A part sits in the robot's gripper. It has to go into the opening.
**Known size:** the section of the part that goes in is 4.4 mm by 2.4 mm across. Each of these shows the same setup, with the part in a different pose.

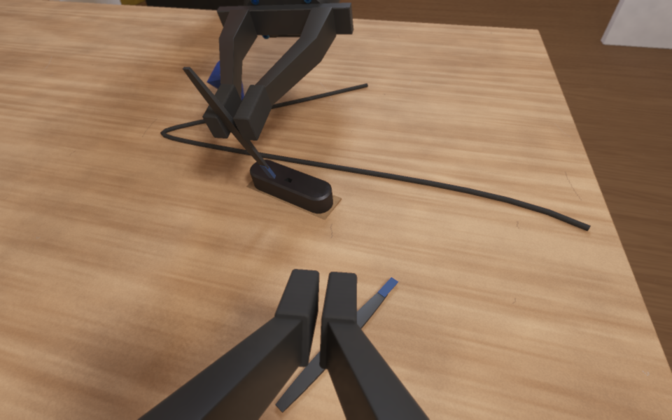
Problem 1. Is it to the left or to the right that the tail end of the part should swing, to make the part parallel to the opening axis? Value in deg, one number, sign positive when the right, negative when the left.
16.7
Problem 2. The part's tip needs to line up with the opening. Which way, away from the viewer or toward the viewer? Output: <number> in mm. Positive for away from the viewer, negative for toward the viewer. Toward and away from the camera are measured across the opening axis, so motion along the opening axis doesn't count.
1
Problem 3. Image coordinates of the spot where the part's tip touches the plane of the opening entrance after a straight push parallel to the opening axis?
(275, 184)

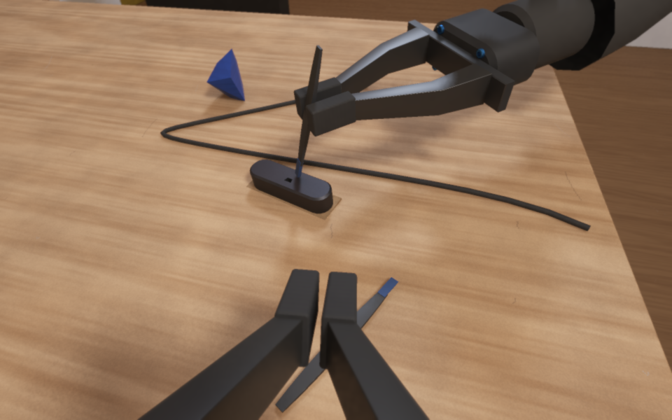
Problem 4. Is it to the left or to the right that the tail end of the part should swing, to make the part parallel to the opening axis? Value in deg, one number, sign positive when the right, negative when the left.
-15.4
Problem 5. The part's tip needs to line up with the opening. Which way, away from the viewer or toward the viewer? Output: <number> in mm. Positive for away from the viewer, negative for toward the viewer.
-1
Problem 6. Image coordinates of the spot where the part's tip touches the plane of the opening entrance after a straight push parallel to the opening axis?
(298, 176)

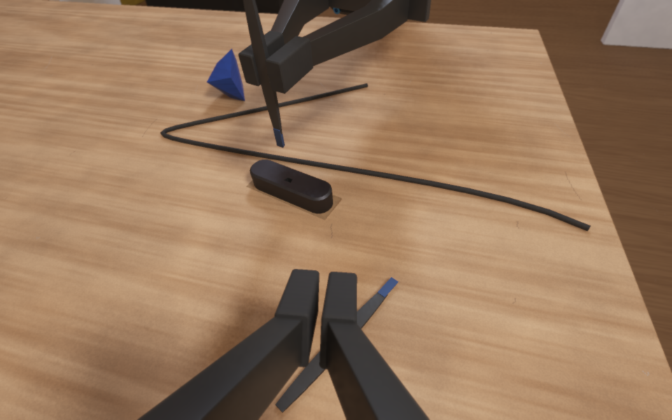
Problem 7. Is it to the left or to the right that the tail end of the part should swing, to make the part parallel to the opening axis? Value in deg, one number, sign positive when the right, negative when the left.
-0.3
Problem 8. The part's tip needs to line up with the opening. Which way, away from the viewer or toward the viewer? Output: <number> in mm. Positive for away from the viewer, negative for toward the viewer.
2
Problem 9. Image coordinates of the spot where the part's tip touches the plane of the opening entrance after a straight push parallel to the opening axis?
(289, 181)

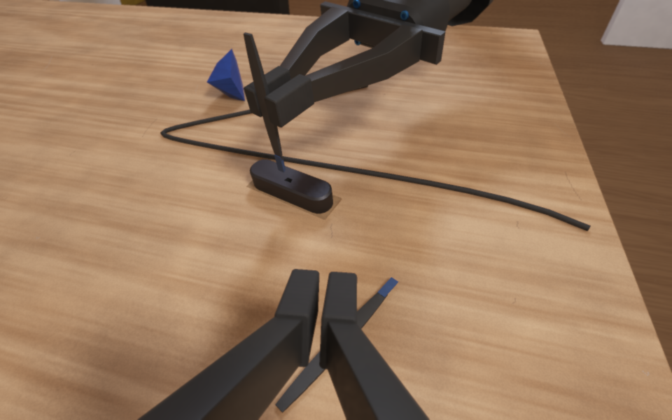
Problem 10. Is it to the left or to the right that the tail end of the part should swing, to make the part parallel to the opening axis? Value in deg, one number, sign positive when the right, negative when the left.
0.5
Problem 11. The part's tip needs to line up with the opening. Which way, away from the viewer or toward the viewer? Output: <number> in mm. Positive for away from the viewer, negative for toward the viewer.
2
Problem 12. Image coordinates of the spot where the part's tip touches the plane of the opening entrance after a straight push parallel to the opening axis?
(285, 183)
